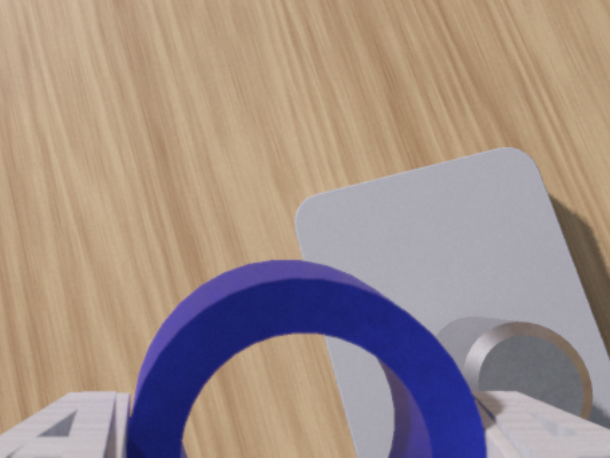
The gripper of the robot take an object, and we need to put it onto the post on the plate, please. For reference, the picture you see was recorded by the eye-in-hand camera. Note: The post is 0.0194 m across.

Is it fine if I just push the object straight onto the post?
No. Tilt the object's tail end 8 degrees to the left and 10 degrees toward the top of the picture, pivoting on its leading end. Move the object 36.8 mm to the right and 1.3 mm toward the bottom of the picture. Then push it straight on.

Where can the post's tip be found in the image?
x=530, y=387

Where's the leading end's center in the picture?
x=287, y=416

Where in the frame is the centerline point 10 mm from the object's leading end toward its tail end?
x=300, y=450

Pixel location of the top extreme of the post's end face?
x=524, y=335

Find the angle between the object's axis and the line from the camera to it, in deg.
18 degrees

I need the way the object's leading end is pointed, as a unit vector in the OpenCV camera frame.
[0.01, 0.11, 0.99]

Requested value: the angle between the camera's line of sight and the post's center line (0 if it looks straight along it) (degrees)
15 degrees

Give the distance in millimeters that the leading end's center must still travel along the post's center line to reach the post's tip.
Hard to tell when looking along the axis: probably 36 to 52 mm. A side view would help.

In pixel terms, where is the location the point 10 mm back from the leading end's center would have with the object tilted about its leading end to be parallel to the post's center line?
x=285, y=430

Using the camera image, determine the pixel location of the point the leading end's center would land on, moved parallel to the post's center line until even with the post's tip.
x=290, y=375
